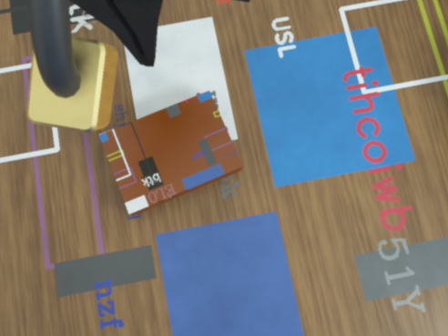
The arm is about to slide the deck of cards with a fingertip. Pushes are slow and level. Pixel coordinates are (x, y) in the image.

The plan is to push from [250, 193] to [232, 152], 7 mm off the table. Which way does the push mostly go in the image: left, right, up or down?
up

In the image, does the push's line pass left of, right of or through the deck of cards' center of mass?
Right of it

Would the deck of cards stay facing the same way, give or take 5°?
No
